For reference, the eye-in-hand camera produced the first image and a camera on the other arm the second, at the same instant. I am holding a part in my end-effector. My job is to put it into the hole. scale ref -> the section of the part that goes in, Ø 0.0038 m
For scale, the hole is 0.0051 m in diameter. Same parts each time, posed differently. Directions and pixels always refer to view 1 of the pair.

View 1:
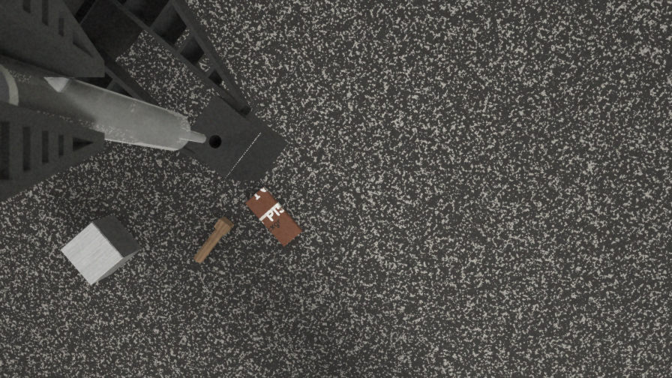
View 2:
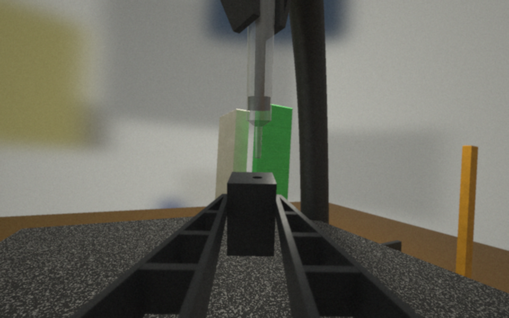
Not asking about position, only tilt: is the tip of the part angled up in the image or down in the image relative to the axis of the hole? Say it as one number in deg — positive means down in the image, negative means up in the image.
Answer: 0
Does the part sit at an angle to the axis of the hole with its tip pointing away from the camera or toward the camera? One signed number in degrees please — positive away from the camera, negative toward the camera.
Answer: 0
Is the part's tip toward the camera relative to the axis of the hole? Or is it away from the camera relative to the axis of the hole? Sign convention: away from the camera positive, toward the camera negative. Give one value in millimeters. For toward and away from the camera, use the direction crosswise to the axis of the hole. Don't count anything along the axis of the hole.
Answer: 0.0
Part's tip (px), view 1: (202, 138)
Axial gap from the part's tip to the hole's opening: 10.1 mm

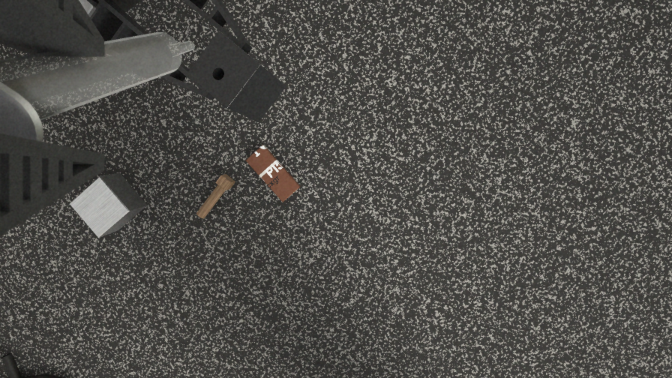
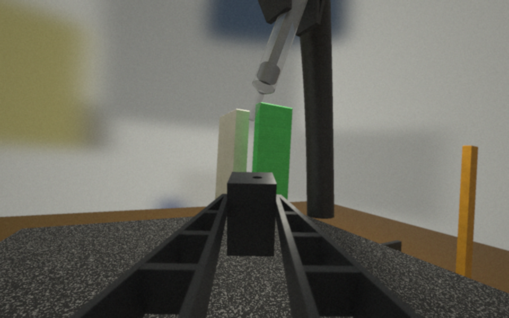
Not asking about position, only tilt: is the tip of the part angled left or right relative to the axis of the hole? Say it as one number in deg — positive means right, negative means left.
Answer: -1
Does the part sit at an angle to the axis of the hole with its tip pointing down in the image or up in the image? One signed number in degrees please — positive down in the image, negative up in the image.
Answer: -26
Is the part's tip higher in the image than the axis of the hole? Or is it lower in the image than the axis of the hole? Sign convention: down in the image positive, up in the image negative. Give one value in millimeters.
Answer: -1.7
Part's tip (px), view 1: (190, 45)
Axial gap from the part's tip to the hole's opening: 28.5 mm
